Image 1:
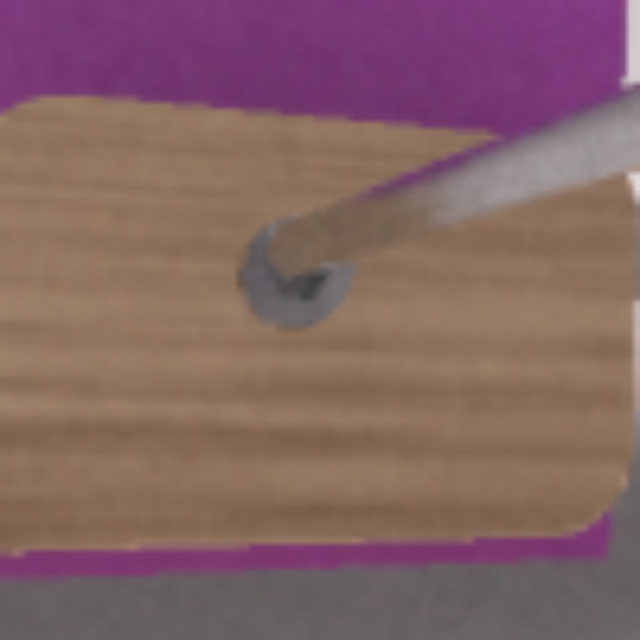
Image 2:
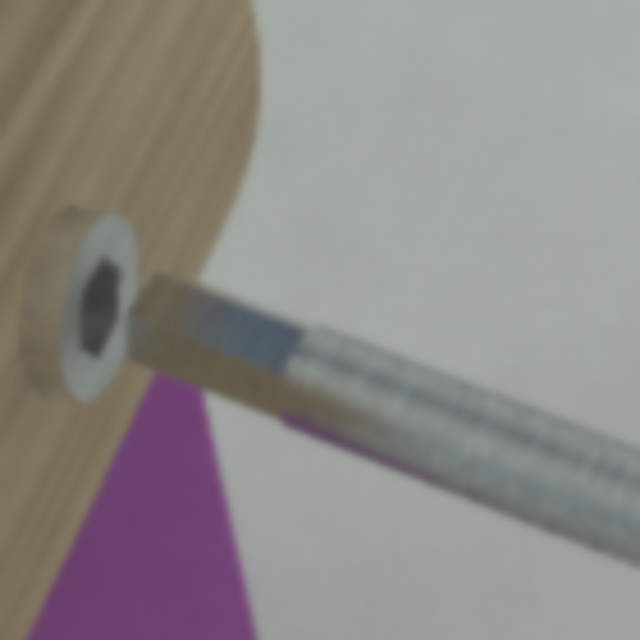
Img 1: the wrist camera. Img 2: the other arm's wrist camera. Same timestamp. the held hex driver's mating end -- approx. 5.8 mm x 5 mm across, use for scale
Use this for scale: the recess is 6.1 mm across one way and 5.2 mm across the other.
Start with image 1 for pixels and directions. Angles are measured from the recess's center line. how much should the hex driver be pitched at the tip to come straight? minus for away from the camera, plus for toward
-11.3°

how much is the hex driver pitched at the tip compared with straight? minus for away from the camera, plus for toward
+11.3°

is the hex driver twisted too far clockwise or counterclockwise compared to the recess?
counterclockwise

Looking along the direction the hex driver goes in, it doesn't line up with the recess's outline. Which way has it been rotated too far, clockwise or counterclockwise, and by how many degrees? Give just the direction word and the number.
counterclockwise 12.7

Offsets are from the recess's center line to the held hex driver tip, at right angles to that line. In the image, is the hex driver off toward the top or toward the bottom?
Top
